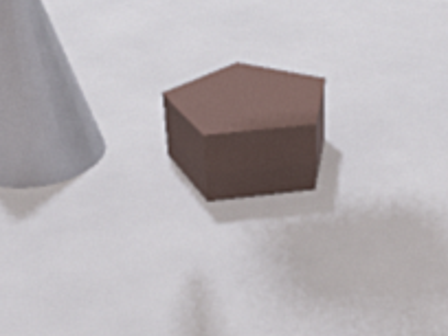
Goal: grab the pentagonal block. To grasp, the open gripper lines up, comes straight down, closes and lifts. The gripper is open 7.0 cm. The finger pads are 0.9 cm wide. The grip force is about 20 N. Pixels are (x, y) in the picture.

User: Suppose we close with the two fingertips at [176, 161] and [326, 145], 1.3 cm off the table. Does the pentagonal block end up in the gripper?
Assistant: Yes
